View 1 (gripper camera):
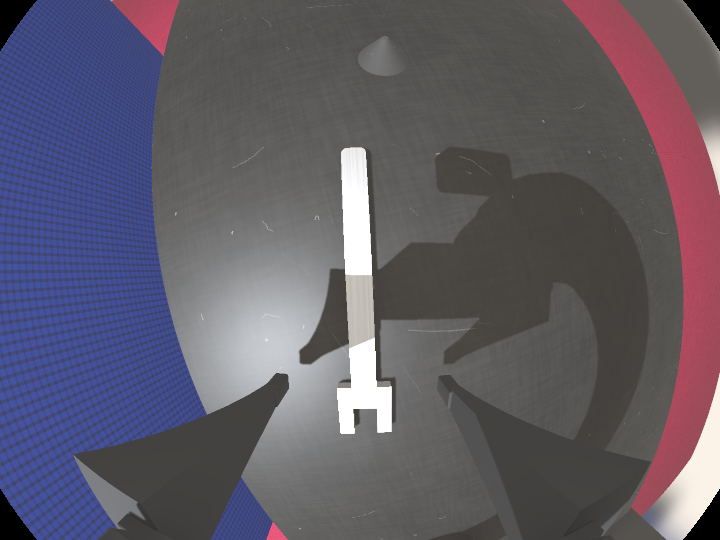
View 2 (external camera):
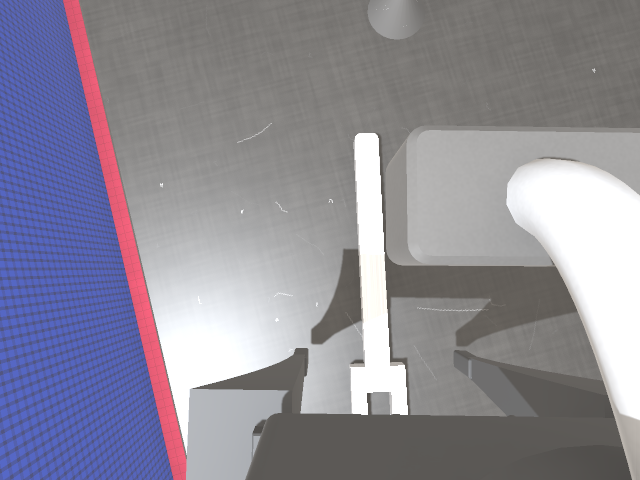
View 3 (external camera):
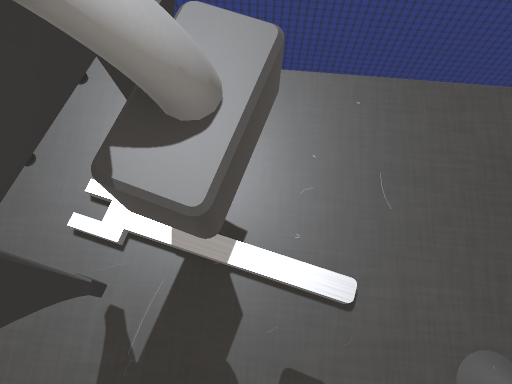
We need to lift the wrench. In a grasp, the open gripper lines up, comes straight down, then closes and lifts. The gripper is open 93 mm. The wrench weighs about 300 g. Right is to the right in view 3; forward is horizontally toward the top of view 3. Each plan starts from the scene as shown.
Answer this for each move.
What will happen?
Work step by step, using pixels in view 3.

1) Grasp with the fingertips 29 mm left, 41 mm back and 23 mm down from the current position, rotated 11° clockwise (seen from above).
Open fingertips: (48, 344) and (137, 226)
Their height above the table: 3 mm
Way in: a finger hits the wrench at (139, 226).
Answer: A finger hits the wrench on the way in.

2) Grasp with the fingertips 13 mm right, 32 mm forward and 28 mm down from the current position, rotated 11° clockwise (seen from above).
Open fingertips: (128, 236) and (201, 139)
Their height above the table: -2 mm
Way in: a finger hits the wrench at (117, 230).
Answer: A finger hits the wrench on the way in.
